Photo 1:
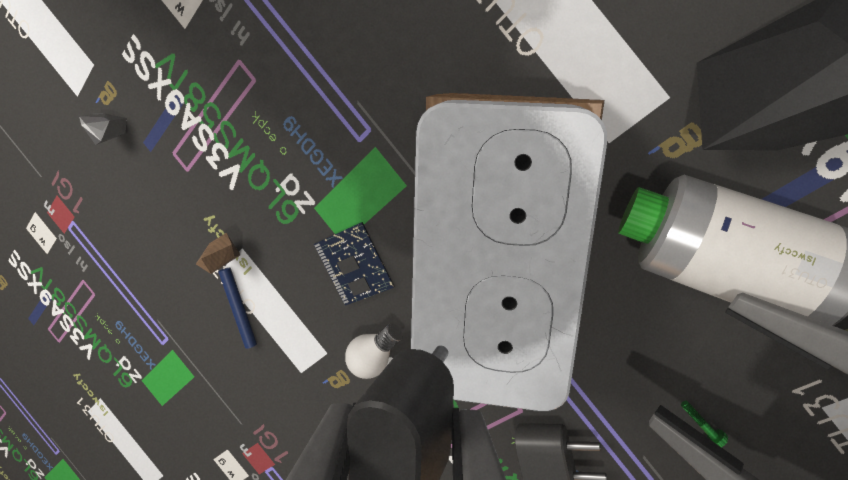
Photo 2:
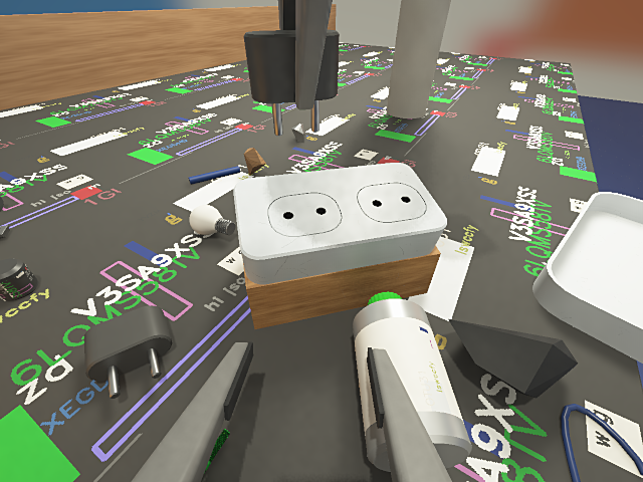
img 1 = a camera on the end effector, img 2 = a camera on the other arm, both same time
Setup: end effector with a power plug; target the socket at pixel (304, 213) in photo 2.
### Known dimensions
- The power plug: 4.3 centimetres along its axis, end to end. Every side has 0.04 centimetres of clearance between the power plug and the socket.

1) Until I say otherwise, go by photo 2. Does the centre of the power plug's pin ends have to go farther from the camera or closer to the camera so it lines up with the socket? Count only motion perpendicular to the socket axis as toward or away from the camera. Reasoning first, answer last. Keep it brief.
Photo 2: tip at (297, 133), socket at (304, 213)
Photo 1: tip at (441, 376), socket at (507, 325)
Let g be the gap along the axis, d the offset away from photo 2's camera, and s the offset to the right in photo 2
s ≈ -4.7 mm
In photo 2 it looks 40.8 mm out along the axis: 0.71 g + 0.71 d + 0.01 s = 40.8
In photo 1 it looks -20.4 mm across the axis (right is positive): -0.96 d + 0.29 s = -20.4
Solving: g = 37.7 mm, d = 19.8 mm
Answer: Closer

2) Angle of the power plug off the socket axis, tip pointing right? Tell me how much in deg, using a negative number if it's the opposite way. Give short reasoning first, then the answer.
Tip at (297, 133)
30 mm back along its center line: (294, 66)
If it were straight, that would be at (297, 70)
The difference has a component of 4.0 px left
At about 2.27 px/mm, that's 4.0 / 2.27 = 1.8 mm
Its back end leans asin(1.8 / 30) = 3° that way, so its tip points right
Answer: 3

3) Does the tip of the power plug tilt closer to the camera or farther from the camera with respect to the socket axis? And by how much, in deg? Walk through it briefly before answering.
Tip at (297, 133)
30 mm back along its center line: (294, 66)
If it were straight, that would be at (297, 70)
The difference has a component of 5.5 px farther from the camera
At about 0.92 px/mm, that's 5.5 / 0.92 = 6.0 mm
Its back end leans asin(6.0 / 30) = 12° that way, so its tip points closer to the camera
Answer: Closer, 12 degrees

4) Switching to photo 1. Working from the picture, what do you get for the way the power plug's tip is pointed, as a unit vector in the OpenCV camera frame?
[0.37, -0.31, 0.88]

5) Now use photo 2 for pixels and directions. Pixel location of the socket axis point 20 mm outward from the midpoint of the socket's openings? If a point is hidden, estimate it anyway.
(305, 185)

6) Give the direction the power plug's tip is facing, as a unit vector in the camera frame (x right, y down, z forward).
[0.00, 0.78, 0.63]

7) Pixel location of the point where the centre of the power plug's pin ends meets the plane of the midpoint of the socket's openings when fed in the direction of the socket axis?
(297, 189)

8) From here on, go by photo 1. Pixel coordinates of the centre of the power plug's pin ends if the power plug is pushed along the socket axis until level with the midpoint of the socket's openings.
(454, 320)
